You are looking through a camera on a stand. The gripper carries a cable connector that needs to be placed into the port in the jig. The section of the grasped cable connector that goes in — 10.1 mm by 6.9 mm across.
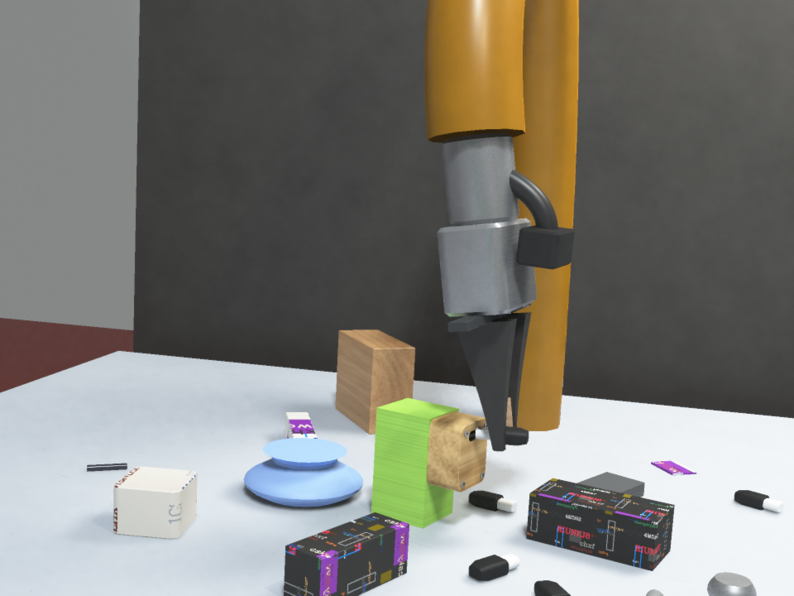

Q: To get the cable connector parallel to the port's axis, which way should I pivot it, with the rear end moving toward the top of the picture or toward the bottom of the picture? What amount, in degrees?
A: 7° down
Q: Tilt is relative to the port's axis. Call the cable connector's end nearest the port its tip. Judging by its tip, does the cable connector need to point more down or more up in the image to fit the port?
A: up
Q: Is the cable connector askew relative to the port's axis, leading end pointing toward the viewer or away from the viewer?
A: toward
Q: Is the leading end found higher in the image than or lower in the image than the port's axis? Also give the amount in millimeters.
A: 2.5 mm higher
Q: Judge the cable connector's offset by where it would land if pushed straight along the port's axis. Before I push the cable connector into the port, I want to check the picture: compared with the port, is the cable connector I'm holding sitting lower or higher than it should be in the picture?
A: higher
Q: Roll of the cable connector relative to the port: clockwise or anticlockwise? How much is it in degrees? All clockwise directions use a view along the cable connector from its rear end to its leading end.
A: Hard to tell from this view: probably between 16° clockwise and 15° anticlockwise. A closer look or another angle would help.
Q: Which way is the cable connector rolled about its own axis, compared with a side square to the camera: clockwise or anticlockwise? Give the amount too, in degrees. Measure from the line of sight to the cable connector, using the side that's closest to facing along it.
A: Hard to tell from this view: somewhere between 7° anticlockwise and 39° anticlockwise. I'd look again from closer, or from another side.
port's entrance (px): (472, 435)
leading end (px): (476, 432)
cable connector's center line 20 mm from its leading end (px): (506, 435)
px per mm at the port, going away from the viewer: 0.7
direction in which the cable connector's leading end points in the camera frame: [-0.96, -0.06, 0.27]
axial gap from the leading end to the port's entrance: 1.6 mm
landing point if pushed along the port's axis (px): (474, 432)
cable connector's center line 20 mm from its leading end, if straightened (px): (503, 438)
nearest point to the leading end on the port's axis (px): (474, 436)
